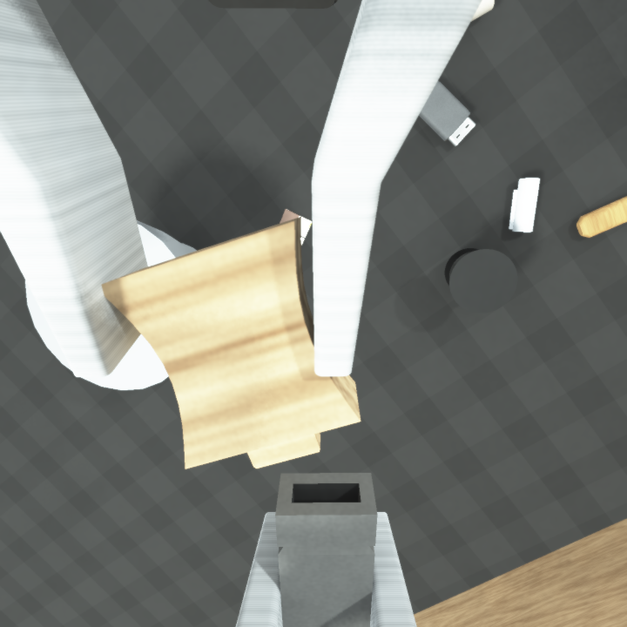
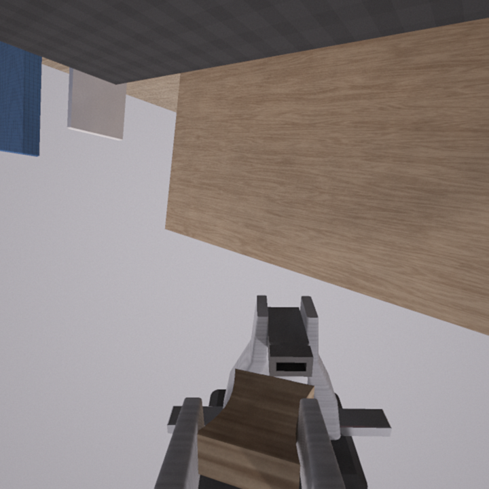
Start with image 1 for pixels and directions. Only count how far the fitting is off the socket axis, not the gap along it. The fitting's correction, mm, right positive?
5.2 mm

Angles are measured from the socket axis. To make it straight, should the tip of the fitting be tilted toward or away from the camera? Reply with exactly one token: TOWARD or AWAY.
AWAY

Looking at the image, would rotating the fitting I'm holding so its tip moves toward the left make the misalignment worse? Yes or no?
No

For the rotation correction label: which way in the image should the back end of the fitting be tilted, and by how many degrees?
Right, 17°

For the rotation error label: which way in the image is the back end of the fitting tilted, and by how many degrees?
Left, 17°

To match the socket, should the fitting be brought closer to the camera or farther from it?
Closer
